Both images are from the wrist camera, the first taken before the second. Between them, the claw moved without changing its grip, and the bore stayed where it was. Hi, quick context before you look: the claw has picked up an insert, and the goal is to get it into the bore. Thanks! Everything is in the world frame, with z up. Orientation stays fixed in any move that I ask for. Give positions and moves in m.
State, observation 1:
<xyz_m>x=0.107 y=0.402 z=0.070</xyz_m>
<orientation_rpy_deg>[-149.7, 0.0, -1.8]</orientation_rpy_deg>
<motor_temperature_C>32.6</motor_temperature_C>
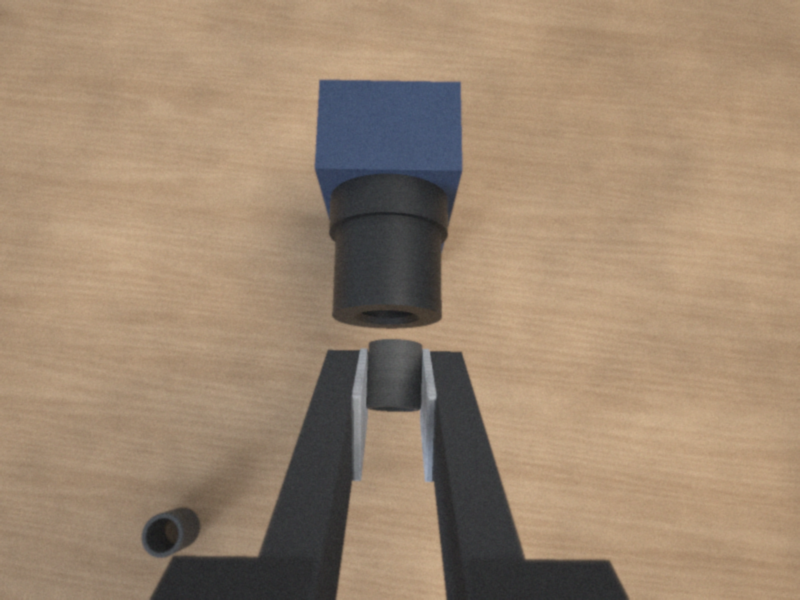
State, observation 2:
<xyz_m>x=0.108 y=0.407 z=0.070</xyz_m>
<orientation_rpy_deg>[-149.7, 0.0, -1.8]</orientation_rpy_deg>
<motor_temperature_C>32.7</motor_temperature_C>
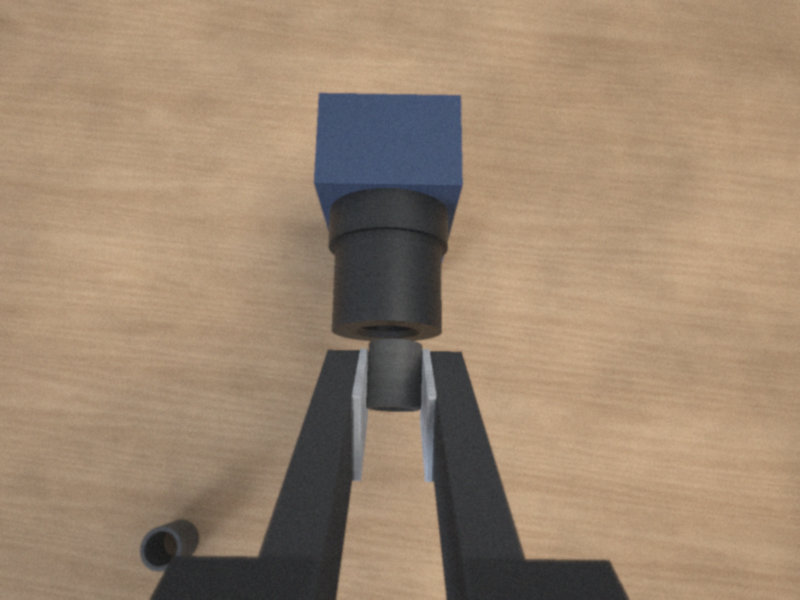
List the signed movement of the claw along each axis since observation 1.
x=0.001 y=0.005 z=0.000
